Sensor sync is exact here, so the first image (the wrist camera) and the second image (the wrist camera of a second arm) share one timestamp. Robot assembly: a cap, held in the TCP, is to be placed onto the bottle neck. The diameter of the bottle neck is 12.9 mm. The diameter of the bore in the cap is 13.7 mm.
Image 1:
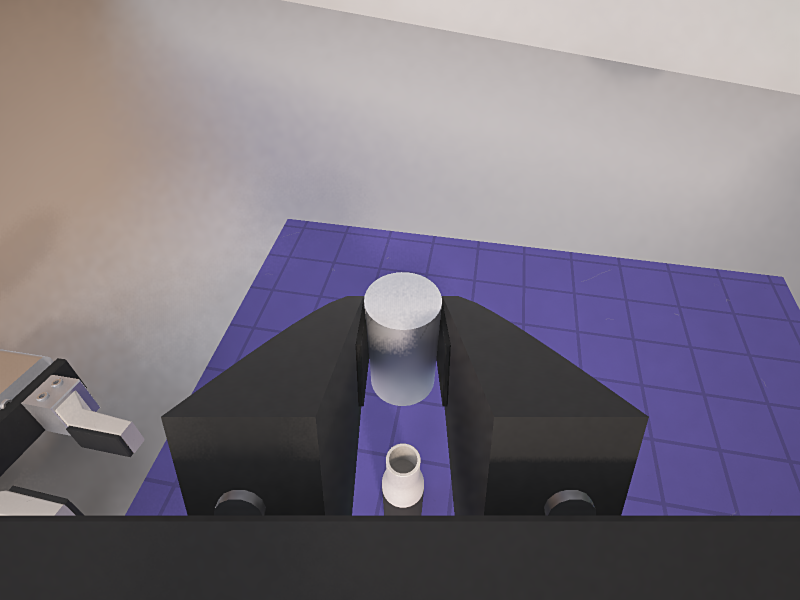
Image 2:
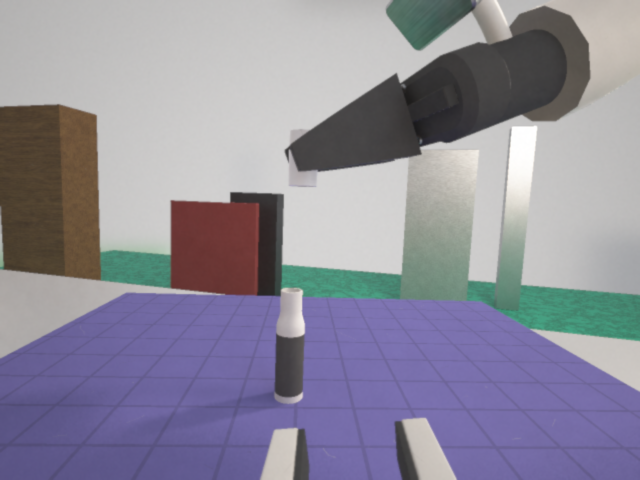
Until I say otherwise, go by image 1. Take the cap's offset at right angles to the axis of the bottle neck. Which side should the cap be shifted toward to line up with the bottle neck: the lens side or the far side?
the far side
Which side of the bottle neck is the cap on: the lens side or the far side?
the lens side
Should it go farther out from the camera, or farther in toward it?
Farther out from the camera, 5 mm.
